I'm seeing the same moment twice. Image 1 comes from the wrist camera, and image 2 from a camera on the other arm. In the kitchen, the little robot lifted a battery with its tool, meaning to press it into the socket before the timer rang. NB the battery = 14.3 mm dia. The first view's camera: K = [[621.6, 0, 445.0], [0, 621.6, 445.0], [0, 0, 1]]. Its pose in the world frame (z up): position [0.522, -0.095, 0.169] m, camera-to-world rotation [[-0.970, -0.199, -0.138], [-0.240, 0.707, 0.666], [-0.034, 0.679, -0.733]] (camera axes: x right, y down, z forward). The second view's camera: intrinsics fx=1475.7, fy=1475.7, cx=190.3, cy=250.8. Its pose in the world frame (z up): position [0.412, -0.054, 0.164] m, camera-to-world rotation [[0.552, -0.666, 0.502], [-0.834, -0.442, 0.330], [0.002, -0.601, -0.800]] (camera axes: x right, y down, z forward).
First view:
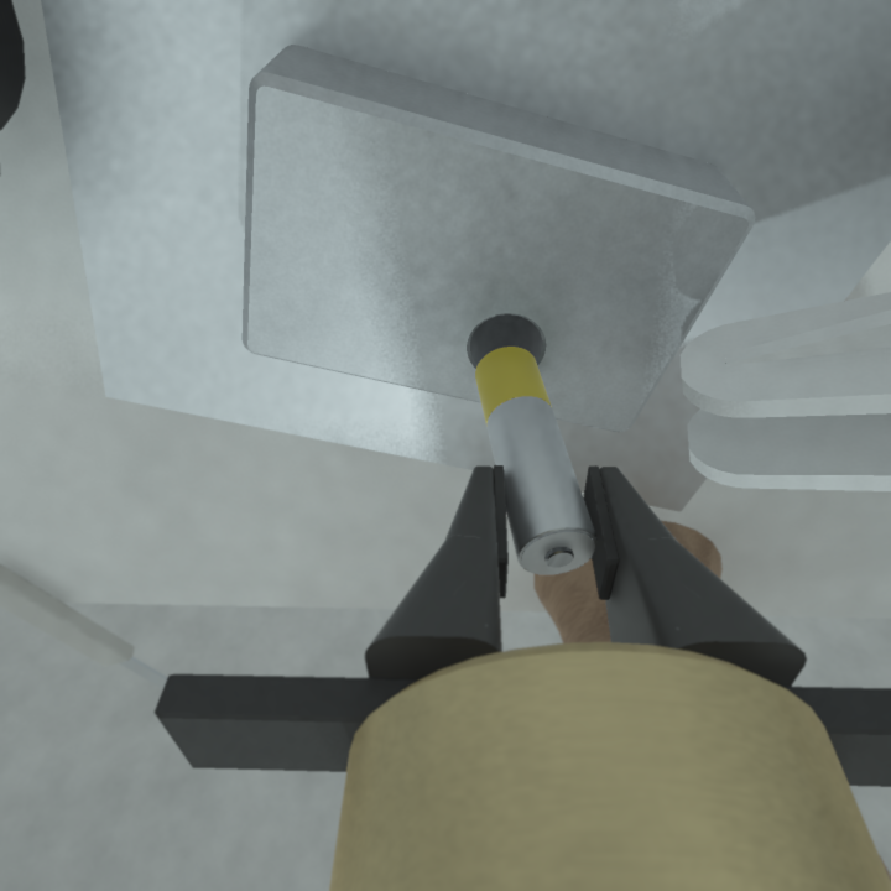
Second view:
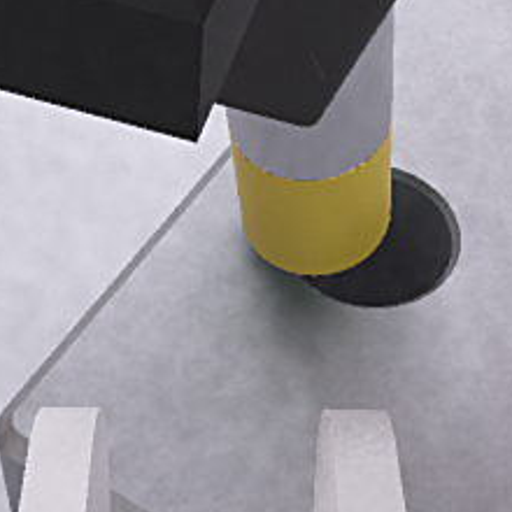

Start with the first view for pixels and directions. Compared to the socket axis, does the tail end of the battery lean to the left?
No
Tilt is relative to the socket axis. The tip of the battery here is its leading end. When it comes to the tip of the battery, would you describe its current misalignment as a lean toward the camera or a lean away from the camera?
Toward
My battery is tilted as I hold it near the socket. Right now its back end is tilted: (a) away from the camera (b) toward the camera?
a
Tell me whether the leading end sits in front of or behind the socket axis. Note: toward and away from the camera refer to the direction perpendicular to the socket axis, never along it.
Behind
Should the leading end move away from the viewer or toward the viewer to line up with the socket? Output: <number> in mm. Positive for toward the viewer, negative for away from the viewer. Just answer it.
5.4
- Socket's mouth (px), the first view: (506, 348)
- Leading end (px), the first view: (505, 370)
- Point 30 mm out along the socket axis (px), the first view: (512, 437)
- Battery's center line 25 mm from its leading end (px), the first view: (528, 449)
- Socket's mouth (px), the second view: (368, 233)
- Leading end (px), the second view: (315, 212)
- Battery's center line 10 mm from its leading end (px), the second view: (311, 155)
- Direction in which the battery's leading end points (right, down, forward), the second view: [0.11, 0.50, 0.86]
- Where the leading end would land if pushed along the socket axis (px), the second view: (314, 220)
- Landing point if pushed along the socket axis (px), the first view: (505, 367)
